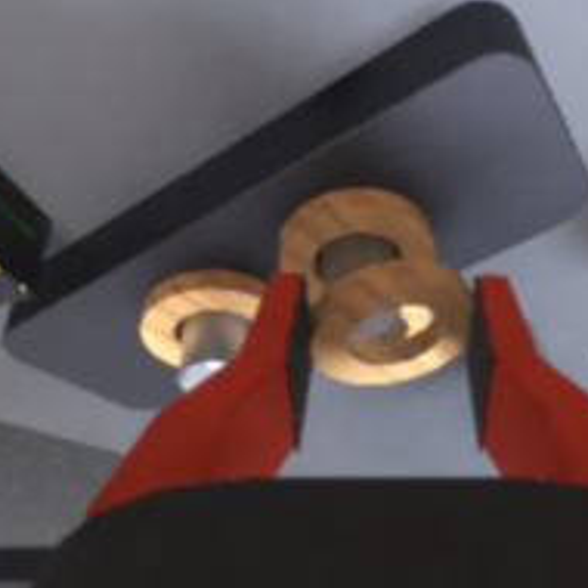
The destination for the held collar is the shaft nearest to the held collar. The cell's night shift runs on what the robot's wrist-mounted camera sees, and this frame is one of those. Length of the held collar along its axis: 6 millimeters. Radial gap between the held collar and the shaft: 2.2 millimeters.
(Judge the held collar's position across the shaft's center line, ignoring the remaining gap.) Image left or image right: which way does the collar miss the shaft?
Image right

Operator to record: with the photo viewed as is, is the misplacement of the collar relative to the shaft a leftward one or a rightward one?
Rightward

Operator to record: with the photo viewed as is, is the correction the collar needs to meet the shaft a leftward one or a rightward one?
Leftward

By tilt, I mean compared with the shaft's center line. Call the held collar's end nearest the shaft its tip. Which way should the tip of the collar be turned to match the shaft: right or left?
Right

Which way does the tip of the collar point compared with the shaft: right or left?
Left

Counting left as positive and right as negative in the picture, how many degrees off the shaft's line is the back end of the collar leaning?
-6°
